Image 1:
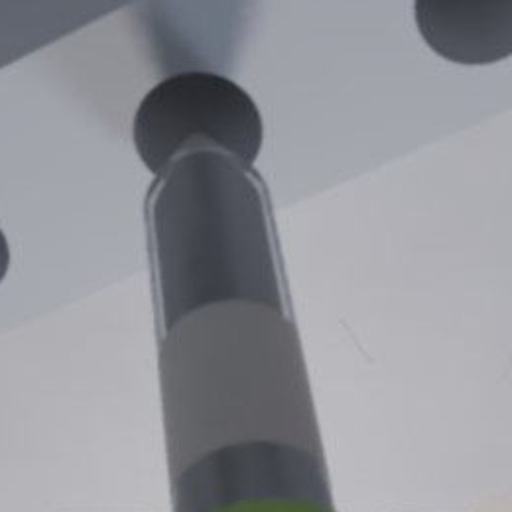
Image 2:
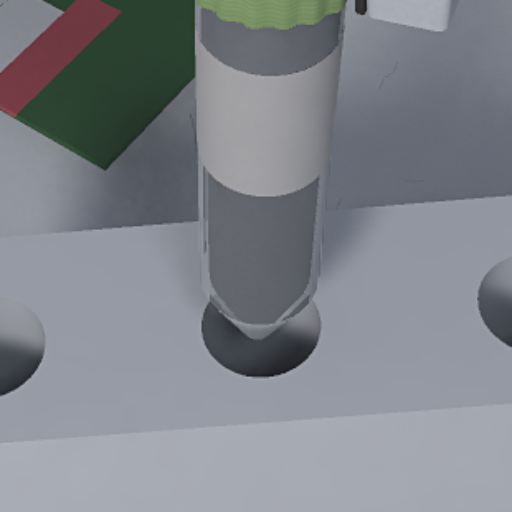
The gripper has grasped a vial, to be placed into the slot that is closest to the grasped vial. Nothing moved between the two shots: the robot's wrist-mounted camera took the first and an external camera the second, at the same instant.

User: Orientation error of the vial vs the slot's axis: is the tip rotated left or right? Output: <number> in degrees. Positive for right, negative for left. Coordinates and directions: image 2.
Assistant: -3.2
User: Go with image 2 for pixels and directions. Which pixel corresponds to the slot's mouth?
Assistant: [261, 325]
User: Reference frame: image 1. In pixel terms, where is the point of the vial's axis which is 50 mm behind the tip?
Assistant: [236, 396]
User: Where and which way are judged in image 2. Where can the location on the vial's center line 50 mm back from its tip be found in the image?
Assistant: [265, 109]
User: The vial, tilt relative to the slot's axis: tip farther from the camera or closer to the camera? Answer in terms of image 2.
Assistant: farther
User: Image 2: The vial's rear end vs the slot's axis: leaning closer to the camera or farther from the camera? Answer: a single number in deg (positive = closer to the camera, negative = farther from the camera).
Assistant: 1.7
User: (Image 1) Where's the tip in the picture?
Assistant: [198, 146]
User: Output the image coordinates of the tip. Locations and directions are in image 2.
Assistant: [257, 327]
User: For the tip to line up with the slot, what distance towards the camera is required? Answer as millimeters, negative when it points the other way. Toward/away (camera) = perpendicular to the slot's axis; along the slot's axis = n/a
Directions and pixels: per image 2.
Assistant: -1.1
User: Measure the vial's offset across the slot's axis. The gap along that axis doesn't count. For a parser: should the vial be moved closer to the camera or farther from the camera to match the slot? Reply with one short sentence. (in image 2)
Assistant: It should be moved farther from the camera.
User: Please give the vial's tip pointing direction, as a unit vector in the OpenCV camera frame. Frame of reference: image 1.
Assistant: [-0.12, -0.75, 0.66]
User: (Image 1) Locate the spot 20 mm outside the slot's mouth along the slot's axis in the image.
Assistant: [201, 220]
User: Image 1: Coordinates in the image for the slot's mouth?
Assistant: [198, 133]
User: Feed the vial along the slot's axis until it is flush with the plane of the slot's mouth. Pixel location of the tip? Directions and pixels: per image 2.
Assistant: [257, 331]
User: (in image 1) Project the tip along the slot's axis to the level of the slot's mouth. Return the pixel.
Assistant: [198, 142]
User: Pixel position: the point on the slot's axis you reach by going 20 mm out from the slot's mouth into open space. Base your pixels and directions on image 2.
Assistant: [255, 245]
